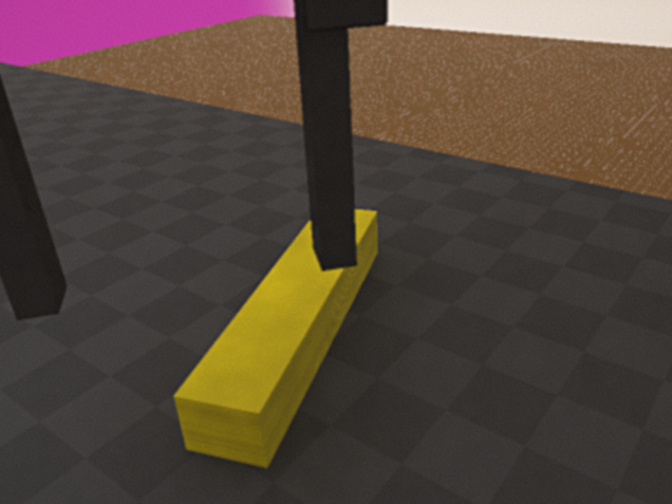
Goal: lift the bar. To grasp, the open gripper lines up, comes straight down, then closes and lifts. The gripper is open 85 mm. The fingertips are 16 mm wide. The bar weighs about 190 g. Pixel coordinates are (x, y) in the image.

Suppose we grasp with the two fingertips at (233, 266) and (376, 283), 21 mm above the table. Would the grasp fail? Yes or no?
No
